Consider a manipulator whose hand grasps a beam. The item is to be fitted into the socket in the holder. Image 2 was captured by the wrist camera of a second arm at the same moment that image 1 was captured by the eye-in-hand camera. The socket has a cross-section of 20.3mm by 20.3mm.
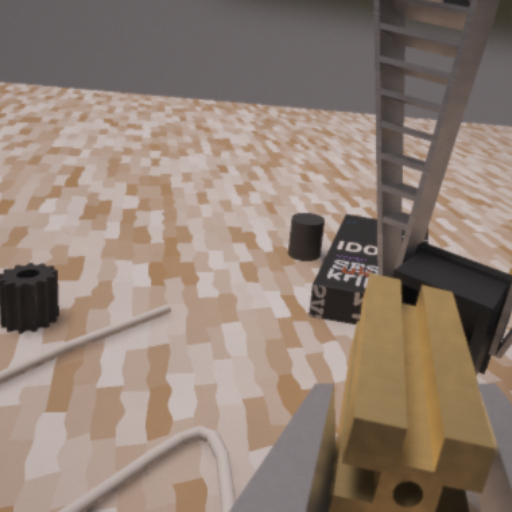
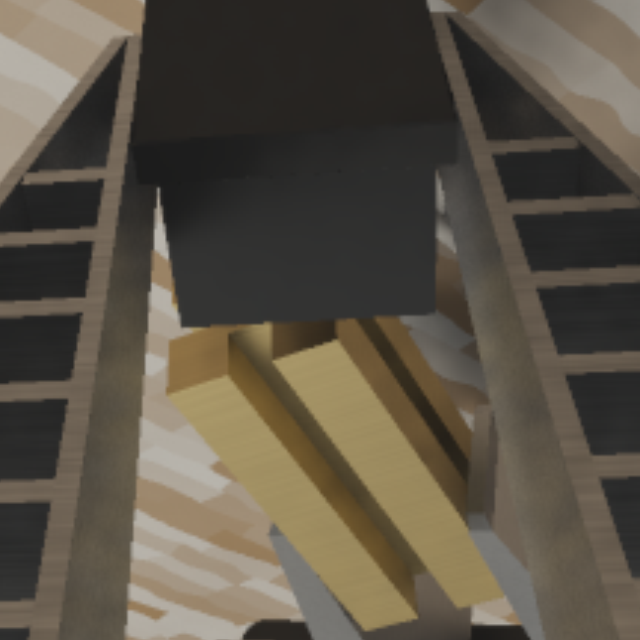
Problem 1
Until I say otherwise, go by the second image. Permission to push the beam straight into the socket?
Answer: No. Swing the beam's back end 22° left, pivoting on its tip. Shift the beam 6.3 mm right and 3.5 mm to the far side. Then guide it straight in.

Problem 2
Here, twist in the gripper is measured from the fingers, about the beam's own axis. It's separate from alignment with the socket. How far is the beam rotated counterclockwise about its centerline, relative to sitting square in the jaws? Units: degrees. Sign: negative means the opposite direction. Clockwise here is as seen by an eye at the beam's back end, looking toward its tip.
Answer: -14
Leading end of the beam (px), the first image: (400, 320)
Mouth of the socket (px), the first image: (427, 336)
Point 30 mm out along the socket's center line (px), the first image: (380, 392)
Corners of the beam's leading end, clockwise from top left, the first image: (369, 272), (452, 292), (430, 366), (350, 348)
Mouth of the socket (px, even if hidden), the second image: (300, 230)
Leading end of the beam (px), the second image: (248, 295)
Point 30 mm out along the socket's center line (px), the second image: (313, 404)
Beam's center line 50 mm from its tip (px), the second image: (420, 529)
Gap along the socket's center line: 5.8 mm
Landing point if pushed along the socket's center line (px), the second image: (244, 258)
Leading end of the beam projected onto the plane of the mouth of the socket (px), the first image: (408, 313)
